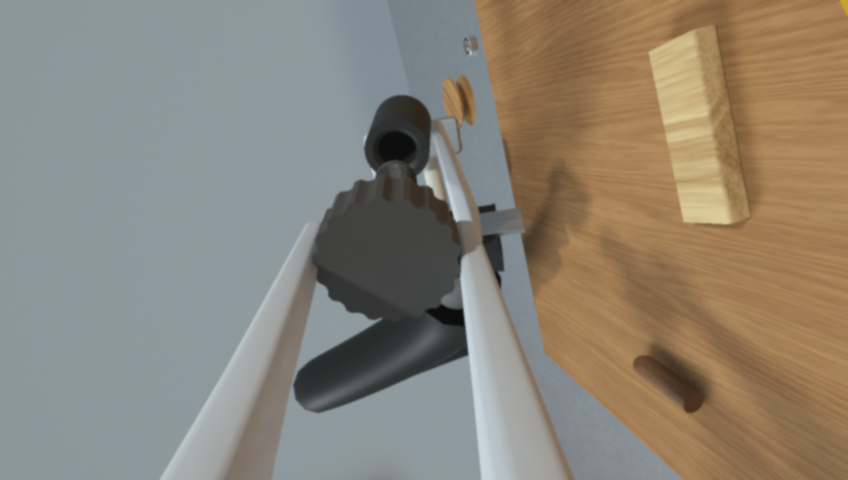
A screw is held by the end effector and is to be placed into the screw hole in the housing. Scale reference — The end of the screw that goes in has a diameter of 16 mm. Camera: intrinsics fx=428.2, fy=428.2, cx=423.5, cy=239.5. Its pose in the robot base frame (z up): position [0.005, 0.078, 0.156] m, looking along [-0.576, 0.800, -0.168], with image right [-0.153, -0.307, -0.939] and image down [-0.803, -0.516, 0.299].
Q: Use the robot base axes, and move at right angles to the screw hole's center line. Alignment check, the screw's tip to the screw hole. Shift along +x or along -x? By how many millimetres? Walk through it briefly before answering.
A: Move right ≈ -1.9 mm, along [-0.36, -0.32, -0.87]
Move to the far side ≈ 0.9 mm, along [-0.93, 0.13, 0.34]
x: -1.9 × -0.36 + 0.9 × -0.93 = -0.2 mm
Answer: -x, 0.2 mm
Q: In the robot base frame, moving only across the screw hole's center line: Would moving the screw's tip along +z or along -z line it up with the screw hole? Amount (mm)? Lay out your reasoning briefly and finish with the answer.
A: Move right ≈ -1.9 mm, along [-0.36, -0.32, -0.87]
Move to the far side ≈ 0.9 mm, along [-0.93, 0.13, 0.34]
z: -1.9 × -0.87 + 0.9 × 0.34 = 2.0 mm
Answer: +z, 2.0 mm
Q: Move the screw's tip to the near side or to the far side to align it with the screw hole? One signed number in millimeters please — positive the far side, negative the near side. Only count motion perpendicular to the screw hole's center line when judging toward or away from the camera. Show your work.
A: Tip at (396, 180), screw hole at (396, 151)
Gap along the axis ≈ 25.5 mm
Pushed straight in, it lands at (401, 150)
Its miss has a component of 1.9 px to the near side
Scale that way ≈ 2.23 px/mm
Offset = 1.9 / 2.23 = 0.9 mm
Answer: 0.9
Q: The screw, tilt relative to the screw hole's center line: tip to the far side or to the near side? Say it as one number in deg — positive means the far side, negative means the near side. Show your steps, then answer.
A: If it were straight, the screw would be seen about 29° from end-on
It's seen about 23° from end-on
Its rear end leans 29 - 23 = 6° to the near side, so its tip points to the far side
Answer: 6
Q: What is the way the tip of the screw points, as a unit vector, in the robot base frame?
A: [-0.08, 0.96, -0.28]
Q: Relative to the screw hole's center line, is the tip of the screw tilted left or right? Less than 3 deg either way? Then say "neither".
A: neither
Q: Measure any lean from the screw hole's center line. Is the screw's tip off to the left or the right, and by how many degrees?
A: The left, 2°
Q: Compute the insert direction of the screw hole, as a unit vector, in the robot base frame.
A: [0.00, 0.94, -0.35]
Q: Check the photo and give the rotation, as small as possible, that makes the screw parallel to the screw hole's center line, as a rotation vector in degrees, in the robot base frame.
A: [-4, -1, -4]
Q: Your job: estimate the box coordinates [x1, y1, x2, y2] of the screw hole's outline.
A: [377, 132, 416, 169]
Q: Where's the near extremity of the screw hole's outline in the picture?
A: (400, 133)
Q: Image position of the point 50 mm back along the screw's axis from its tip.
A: (388, 255)
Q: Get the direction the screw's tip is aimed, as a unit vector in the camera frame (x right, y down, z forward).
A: [-0.01, -0.52, 0.86]
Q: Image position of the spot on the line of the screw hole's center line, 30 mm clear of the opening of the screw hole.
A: (389, 187)
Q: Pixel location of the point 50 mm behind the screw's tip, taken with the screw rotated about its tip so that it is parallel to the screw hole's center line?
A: (379, 267)
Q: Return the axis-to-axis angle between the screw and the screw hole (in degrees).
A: 6 deg
